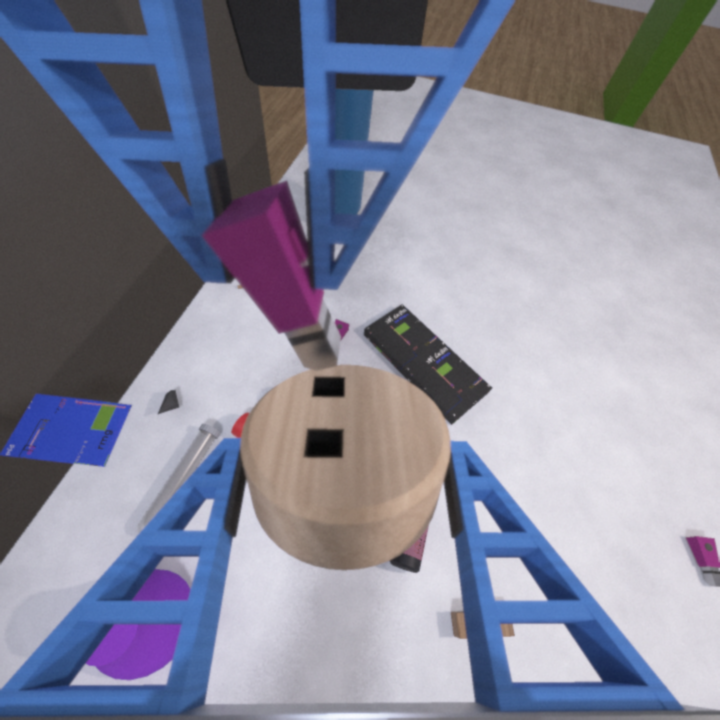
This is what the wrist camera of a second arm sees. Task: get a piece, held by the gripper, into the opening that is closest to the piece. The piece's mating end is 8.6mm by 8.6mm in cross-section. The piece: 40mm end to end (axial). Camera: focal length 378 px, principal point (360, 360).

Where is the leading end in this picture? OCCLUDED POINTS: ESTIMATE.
(327, 361)
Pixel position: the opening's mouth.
(328, 386)
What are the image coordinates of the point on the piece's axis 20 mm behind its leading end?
(293, 294)
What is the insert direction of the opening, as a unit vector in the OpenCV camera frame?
[-0.03, 0.81, 0.59]
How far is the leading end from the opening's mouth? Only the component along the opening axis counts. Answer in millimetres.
11.9 mm
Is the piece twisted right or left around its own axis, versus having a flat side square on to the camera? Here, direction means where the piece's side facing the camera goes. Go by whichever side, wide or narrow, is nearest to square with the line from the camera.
left
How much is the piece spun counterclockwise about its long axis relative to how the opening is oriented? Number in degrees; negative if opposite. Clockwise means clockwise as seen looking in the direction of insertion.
-4
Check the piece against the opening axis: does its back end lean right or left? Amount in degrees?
21° left
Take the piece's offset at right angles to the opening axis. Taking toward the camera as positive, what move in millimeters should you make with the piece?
-4.3 mm
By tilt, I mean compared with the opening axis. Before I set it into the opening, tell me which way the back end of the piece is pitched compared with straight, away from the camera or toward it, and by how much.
Toward the camera by 2°
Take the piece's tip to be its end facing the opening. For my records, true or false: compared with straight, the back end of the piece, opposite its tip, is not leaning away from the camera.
True
